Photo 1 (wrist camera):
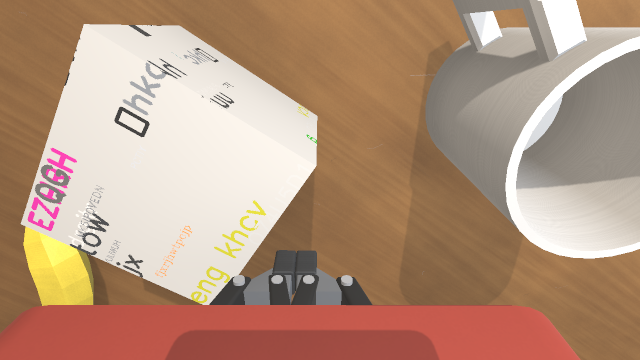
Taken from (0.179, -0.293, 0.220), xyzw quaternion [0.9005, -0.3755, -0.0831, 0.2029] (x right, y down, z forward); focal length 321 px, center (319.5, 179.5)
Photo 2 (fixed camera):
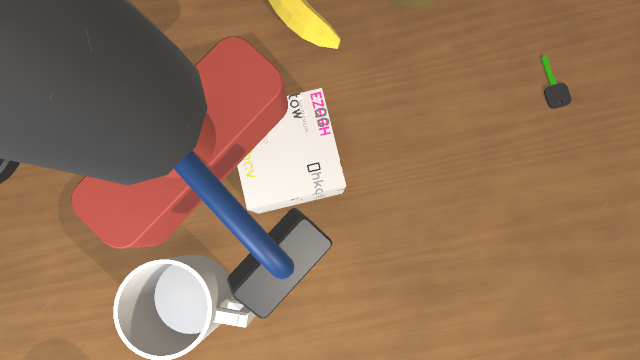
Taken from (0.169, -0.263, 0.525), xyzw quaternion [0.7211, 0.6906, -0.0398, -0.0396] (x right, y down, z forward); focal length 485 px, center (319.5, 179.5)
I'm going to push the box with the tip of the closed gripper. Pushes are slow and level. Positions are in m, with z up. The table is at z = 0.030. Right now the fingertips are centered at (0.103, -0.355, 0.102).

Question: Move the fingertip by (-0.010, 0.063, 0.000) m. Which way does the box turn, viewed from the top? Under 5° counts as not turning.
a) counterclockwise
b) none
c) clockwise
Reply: b

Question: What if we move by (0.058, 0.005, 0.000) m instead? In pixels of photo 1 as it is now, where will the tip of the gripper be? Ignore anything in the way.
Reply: (385, 173)

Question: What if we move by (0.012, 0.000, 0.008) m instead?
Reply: (314, 257)
